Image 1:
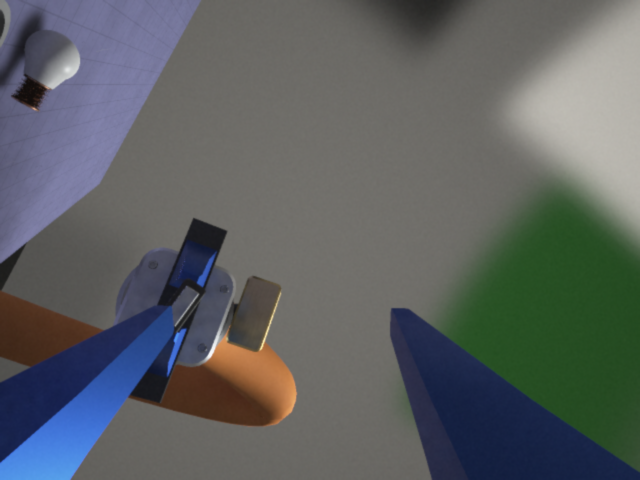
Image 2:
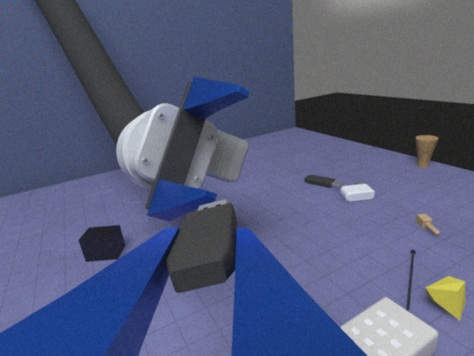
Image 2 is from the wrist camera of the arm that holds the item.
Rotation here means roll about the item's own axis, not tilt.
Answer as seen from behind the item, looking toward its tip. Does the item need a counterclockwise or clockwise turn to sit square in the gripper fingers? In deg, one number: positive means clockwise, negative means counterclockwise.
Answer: 15
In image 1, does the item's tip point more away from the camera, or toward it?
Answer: toward
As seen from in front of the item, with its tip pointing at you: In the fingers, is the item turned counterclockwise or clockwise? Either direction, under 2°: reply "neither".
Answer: clockwise
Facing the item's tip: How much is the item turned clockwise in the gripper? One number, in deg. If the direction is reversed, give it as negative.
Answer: 15
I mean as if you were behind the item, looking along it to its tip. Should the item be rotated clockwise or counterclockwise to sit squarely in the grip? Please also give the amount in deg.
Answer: 15° clockwise
